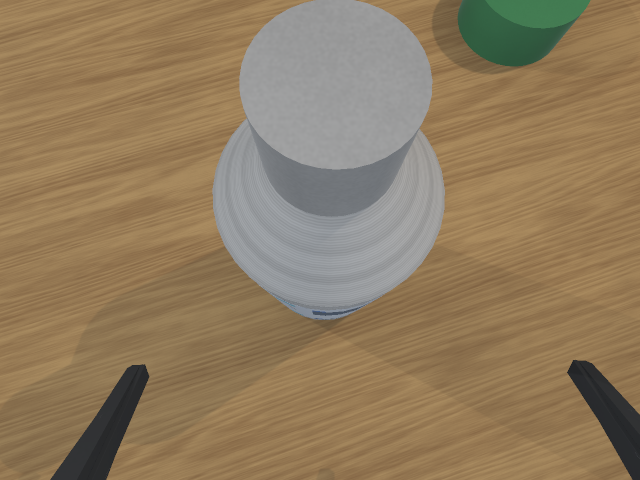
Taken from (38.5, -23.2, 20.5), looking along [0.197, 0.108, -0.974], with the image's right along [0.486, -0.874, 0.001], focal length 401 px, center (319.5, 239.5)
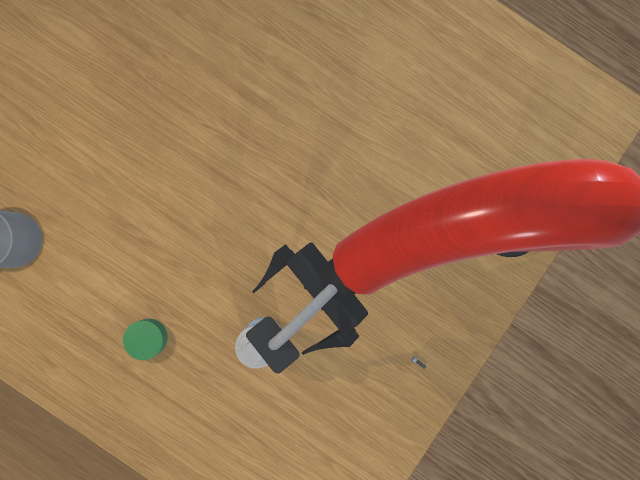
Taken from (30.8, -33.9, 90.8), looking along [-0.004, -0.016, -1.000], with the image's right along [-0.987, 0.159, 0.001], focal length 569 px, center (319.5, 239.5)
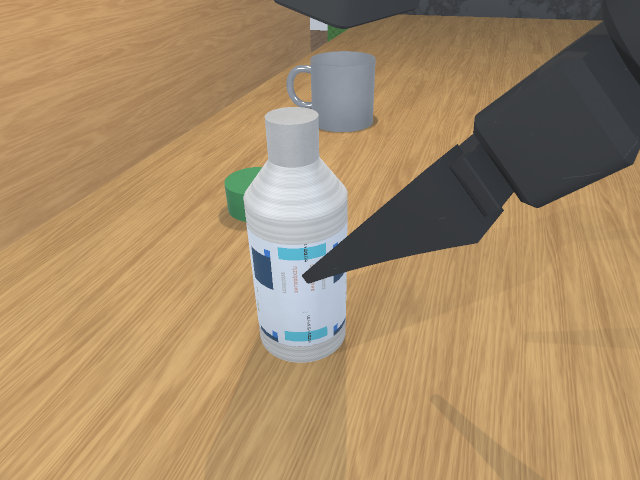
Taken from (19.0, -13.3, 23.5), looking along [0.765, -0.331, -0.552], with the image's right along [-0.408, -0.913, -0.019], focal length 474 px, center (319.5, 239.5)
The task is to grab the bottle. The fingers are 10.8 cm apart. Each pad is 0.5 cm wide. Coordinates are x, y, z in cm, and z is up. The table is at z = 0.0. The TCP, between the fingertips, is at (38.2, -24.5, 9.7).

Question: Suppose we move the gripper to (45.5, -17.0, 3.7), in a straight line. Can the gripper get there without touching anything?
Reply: No.

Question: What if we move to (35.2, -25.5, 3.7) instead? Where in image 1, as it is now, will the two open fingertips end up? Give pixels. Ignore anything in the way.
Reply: (190, 437) and (470, 434)

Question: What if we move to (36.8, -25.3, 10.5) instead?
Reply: (129, 442) and (598, 437)
